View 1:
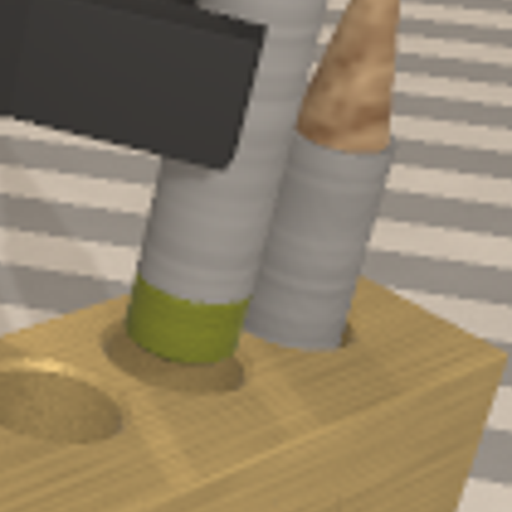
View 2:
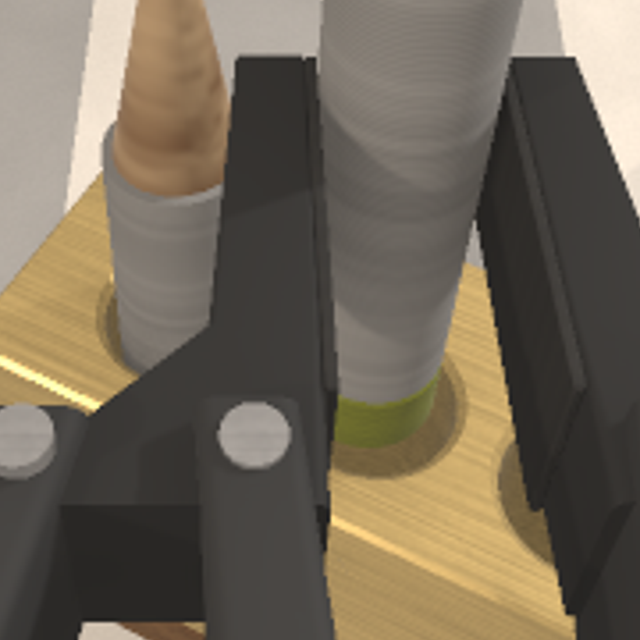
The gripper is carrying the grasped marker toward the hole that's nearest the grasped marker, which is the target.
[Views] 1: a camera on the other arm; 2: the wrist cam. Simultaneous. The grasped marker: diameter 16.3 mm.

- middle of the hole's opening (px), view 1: [176, 354]
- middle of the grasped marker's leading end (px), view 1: [179, 339]
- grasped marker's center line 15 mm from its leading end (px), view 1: [202, 245]
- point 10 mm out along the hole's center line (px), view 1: [192, 292]
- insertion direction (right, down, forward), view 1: [-0.15, 0.86, 0.49]
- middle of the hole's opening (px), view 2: [374, 395]
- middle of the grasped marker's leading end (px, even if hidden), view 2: [363, 389]
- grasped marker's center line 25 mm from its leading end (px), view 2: [383, 257]
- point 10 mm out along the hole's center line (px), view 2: [382, 346]
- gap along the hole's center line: 1.6 mm
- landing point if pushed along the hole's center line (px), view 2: [362, 397]
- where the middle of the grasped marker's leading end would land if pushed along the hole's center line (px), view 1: [176, 349]
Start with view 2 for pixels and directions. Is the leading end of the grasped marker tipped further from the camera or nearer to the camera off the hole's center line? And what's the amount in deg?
0°
